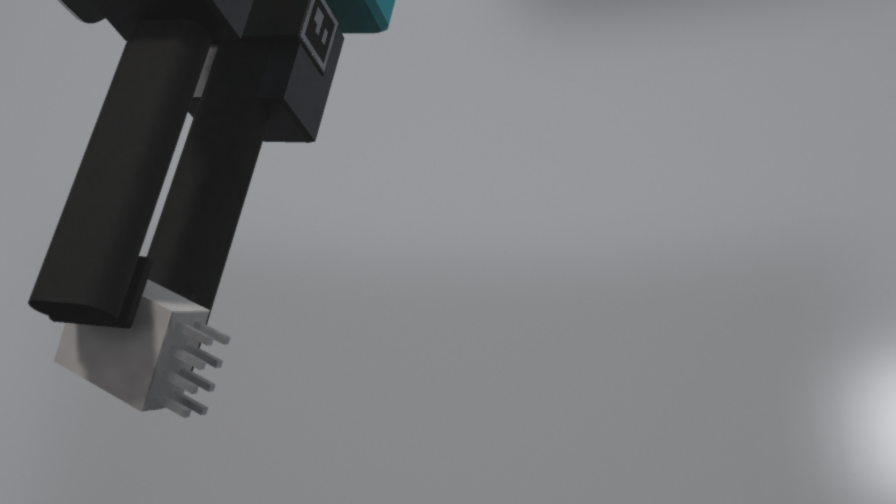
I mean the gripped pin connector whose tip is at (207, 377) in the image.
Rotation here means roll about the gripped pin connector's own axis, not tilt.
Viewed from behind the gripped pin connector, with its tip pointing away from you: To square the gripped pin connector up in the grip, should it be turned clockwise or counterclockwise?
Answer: counterclockwise
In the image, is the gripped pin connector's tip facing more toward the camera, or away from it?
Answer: toward
